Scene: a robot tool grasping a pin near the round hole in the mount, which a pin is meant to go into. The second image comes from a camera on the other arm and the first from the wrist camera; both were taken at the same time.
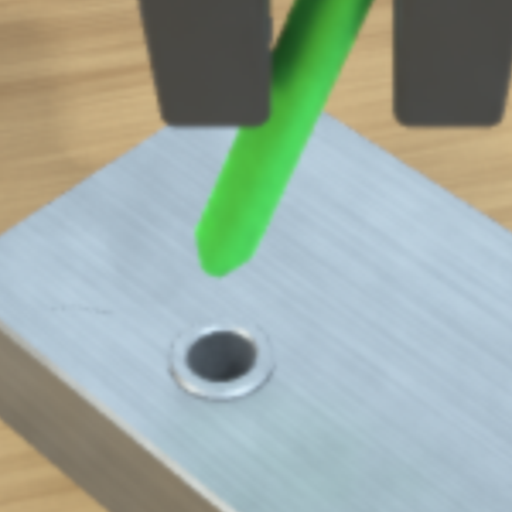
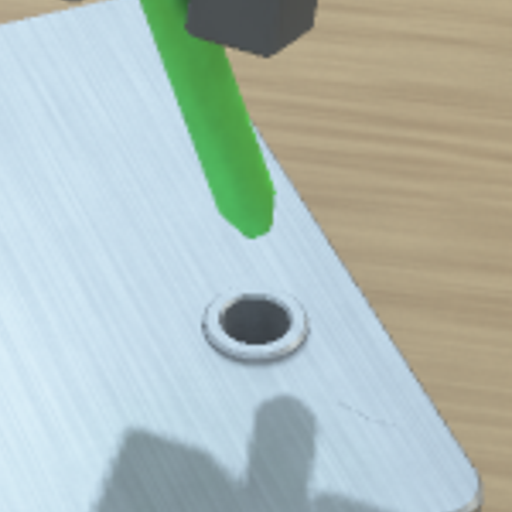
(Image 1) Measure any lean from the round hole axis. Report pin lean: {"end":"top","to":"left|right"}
{"end":"top","to":"right"}
